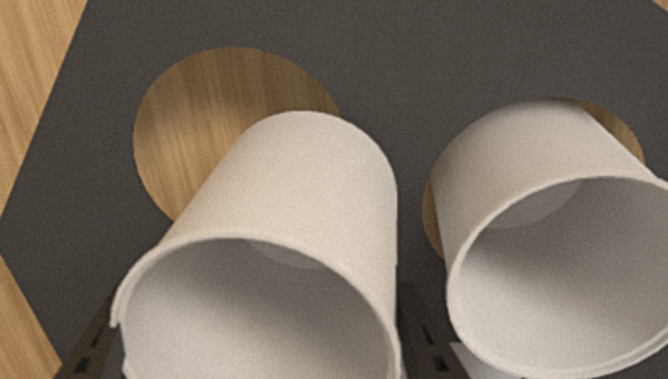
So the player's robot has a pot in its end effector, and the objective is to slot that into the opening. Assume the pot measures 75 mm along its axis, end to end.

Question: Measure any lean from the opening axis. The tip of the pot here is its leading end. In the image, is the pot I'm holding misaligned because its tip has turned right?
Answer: Yes
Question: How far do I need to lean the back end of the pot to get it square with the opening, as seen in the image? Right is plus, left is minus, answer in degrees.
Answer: 7°
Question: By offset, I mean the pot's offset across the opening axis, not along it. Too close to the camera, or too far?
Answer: Too far.
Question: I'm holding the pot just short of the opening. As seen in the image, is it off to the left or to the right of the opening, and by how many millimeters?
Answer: To the right, 22.0 mm
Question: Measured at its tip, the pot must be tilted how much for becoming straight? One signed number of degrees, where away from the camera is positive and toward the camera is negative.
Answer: +2°
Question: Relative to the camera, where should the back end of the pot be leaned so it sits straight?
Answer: Toward the camera
